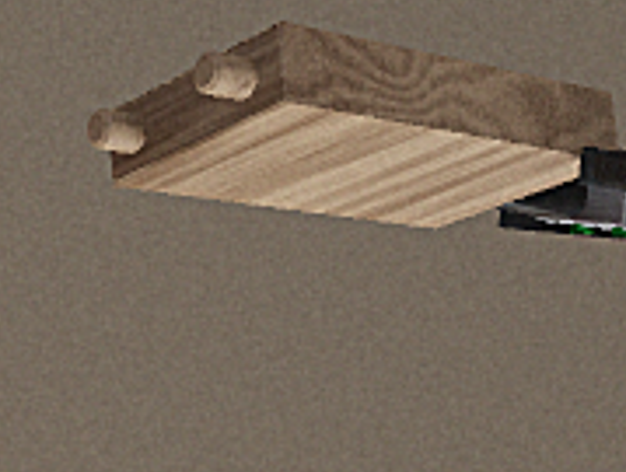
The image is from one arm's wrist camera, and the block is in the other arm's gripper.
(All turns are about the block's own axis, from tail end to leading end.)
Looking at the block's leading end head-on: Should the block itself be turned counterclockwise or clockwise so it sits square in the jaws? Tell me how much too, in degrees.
clockwise, 20°
